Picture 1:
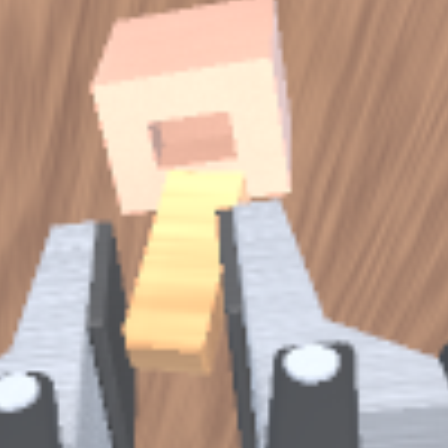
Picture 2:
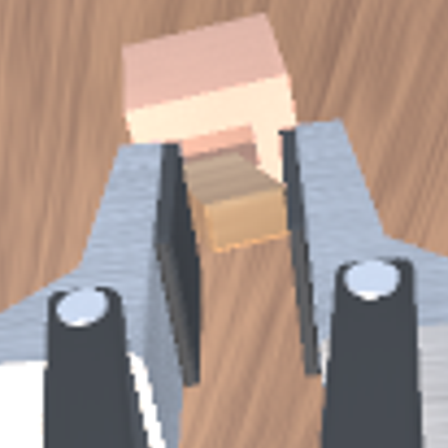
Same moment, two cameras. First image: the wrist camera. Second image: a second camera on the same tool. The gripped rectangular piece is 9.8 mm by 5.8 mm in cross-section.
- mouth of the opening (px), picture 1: (192, 140)
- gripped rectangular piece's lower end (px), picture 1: (209, 184)
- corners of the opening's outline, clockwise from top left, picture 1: (147, 123), (229, 110), (237, 158), (157, 169)
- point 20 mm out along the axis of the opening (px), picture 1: (180, 214)
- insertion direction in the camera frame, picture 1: [0.15, -0.58, 0.80]
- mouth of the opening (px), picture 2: (219, 152)
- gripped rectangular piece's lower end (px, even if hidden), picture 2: (204, 179)
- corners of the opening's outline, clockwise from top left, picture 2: (177, 140), (251, 123), (260, 164), (187, 181)
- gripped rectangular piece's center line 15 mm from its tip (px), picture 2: (227, 200)
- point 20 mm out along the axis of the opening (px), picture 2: (232, 224)
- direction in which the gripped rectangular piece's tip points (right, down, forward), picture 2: [-0.15, -0.22, 0.96]
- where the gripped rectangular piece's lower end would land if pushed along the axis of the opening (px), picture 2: (199, 146)
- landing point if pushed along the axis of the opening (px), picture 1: (214, 149)

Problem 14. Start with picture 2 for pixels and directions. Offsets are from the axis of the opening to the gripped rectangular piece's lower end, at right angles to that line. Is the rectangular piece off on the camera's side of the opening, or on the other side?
the camera's side

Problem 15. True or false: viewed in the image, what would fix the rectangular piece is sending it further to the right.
True

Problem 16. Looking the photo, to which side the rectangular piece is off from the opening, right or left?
Left

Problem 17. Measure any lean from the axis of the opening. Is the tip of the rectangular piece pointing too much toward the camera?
No

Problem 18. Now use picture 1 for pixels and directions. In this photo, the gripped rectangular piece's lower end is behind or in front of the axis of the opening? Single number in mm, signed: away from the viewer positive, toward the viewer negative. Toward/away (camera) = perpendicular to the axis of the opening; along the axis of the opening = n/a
1
